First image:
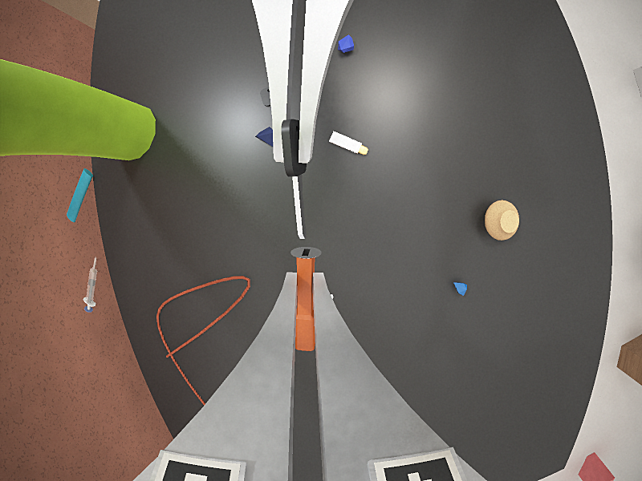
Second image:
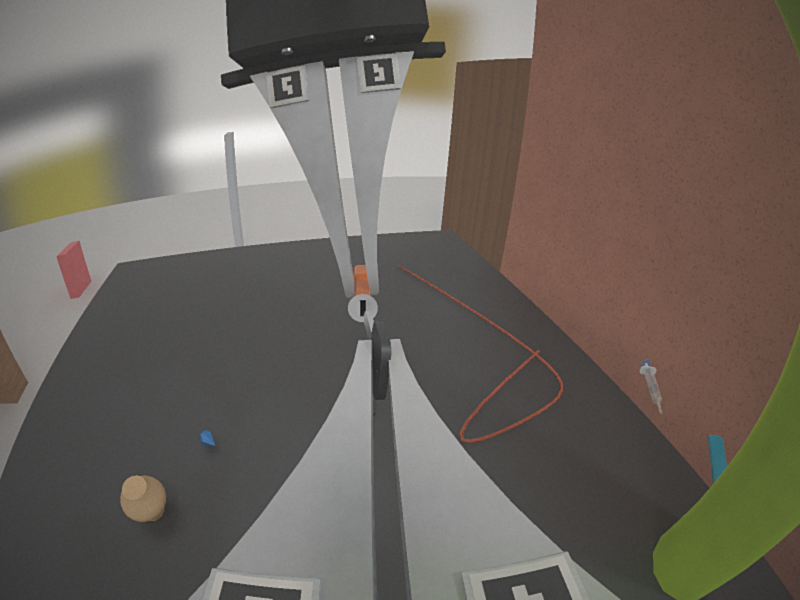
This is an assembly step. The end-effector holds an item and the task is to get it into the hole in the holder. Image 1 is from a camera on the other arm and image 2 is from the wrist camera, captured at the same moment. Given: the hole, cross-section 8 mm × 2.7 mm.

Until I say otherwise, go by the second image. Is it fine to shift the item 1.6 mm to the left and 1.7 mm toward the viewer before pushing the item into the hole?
Not yet. Swing the item's tail end 5 deg to the left, pivoting on its leading end. Twist it 6 deg anticlockwise, as seen from its tail end. Then make that move, and guide it straight in.
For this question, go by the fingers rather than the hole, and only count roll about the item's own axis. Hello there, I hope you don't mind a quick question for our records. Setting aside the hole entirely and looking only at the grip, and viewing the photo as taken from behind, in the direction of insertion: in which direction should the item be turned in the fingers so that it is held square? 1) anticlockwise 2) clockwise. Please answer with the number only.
1
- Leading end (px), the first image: (303, 238)
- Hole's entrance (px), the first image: (306, 252)
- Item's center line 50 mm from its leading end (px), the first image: (292, 120)
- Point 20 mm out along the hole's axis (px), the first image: (306, 207)
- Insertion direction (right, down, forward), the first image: [-0.02, 0.94, 0.34]
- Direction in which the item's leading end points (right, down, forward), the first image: [0.07, 0.94, 0.32]
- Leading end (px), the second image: (366, 316)
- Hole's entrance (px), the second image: (362, 308)
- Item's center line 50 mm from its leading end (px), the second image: (383, 377)
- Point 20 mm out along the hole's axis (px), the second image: (362, 326)
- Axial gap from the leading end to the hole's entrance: 5.9 mm
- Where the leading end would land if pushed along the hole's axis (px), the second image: (366, 311)
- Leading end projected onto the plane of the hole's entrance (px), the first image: (303, 250)
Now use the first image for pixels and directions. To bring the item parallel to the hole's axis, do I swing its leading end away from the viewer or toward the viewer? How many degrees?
Away, 1 deg
